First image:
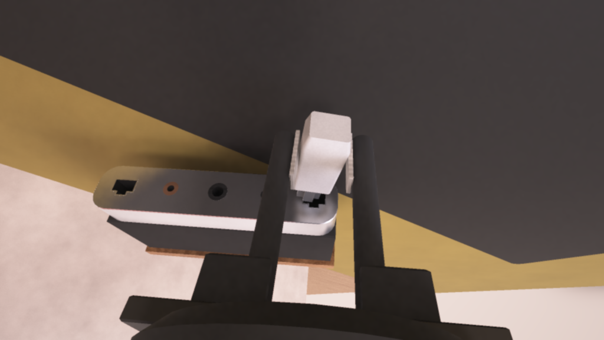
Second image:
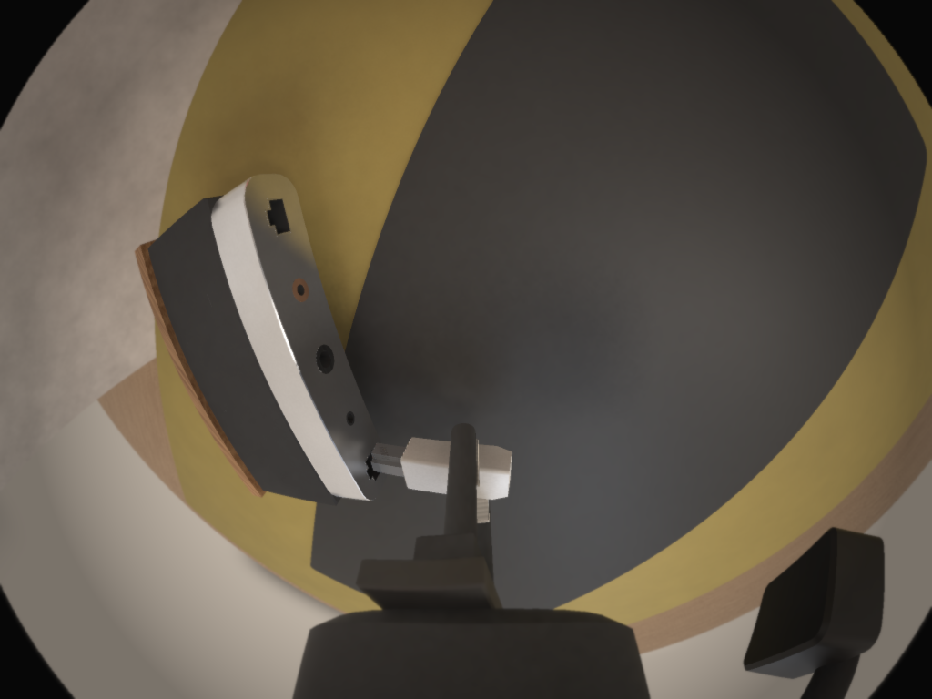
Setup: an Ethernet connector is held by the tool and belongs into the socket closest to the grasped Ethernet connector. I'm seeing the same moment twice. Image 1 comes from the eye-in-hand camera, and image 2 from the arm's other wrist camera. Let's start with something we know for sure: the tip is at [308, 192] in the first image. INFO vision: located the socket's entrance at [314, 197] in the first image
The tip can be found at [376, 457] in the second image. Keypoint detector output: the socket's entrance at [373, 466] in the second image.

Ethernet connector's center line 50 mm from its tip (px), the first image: [327, 137]
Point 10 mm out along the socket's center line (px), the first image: [314, 189]
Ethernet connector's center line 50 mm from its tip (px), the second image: [493, 472]
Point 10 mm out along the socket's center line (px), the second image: [393, 467]
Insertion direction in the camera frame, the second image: [-0.97, 0.09, 0.24]
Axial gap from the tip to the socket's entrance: 2 mm
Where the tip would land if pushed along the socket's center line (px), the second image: [372, 457]
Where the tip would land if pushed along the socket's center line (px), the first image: [308, 194]

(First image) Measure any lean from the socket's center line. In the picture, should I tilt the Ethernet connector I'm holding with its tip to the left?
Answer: No

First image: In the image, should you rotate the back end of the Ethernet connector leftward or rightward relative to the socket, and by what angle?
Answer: Leftward, 9.0°

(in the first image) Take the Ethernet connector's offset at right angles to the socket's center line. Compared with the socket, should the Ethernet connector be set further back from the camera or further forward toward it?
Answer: Further forward

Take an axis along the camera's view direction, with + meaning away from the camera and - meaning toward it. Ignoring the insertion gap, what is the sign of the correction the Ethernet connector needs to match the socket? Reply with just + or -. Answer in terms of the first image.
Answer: -

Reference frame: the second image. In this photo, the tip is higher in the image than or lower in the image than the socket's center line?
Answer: Higher

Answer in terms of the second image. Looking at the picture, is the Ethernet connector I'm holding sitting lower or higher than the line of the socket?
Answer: higher
